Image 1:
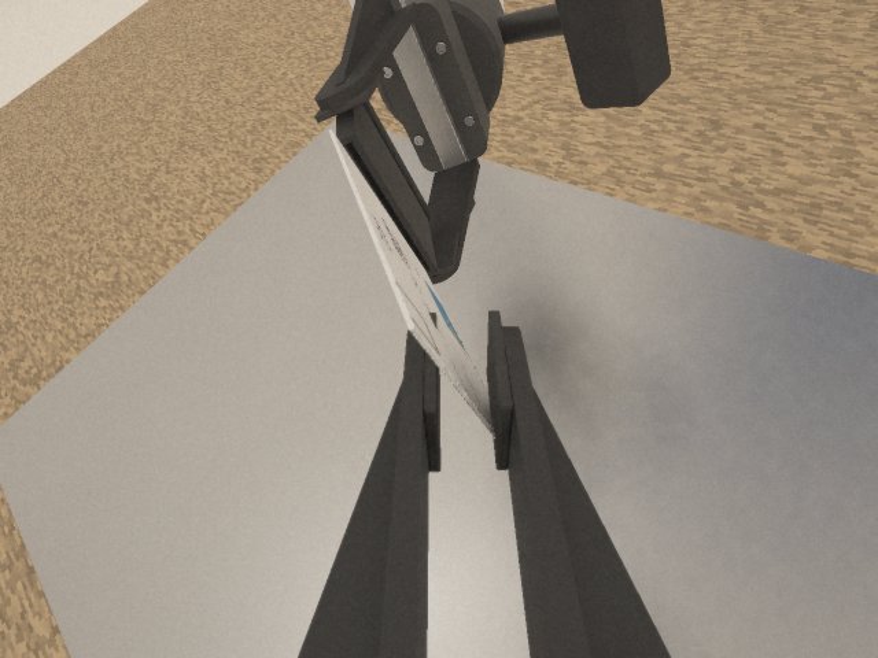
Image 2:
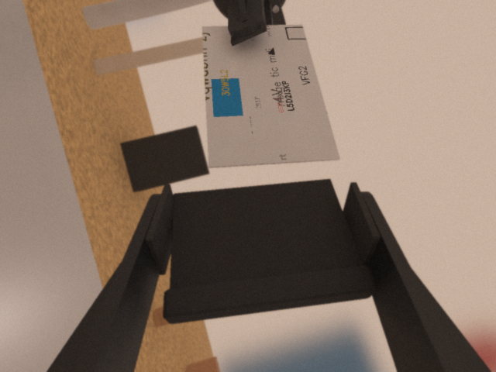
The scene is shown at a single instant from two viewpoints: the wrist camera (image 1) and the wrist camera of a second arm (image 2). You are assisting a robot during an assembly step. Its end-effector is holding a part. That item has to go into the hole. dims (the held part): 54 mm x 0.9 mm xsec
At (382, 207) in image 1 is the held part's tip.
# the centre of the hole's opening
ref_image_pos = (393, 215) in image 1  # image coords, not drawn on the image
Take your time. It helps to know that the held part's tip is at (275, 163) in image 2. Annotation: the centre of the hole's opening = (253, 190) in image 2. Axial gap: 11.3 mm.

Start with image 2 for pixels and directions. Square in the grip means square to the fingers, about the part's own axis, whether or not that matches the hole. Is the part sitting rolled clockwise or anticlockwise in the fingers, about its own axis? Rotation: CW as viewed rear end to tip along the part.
Anticlockwise
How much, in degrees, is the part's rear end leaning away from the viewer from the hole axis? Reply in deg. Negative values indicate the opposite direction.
-11
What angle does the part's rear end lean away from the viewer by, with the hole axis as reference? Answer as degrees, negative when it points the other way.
-11
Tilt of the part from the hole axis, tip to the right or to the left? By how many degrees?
Left, 3°
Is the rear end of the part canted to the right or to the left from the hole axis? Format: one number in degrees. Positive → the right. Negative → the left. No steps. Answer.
3
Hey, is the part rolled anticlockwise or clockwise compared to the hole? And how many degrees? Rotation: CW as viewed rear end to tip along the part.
Anticlockwise, 1°
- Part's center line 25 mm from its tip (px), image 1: (402, 249)
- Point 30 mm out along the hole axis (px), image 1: (399, 272)
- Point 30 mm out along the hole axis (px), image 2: (244, 136)
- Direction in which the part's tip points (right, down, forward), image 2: [0.10, 0.89, -0.43]
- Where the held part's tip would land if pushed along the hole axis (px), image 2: (280, 185)
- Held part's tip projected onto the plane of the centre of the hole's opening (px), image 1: (380, 188)
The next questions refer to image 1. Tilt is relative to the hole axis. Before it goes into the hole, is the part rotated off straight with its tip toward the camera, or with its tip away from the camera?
It's rotated with its tip away from the camera.
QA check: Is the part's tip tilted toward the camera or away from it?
The tip is tilted 5° away from the camera.
